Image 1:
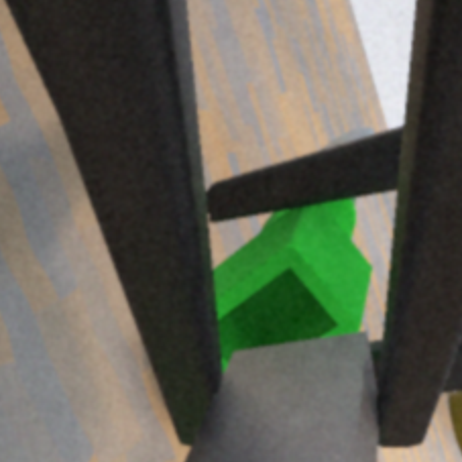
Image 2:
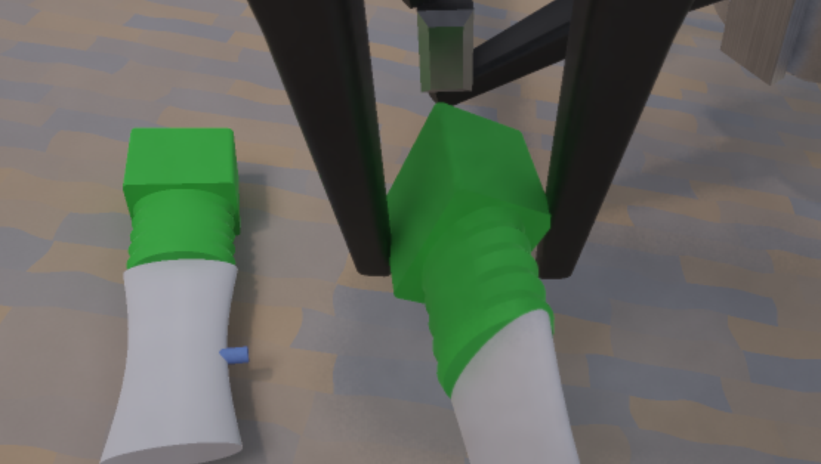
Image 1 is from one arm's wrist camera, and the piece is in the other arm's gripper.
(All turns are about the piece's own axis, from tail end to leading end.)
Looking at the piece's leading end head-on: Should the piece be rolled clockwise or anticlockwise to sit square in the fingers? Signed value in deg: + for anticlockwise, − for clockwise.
-27
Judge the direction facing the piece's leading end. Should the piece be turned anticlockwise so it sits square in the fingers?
No
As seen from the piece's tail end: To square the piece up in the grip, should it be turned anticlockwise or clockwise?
Anticlockwise
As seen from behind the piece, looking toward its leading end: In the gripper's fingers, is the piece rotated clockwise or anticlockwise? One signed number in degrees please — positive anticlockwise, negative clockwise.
-27
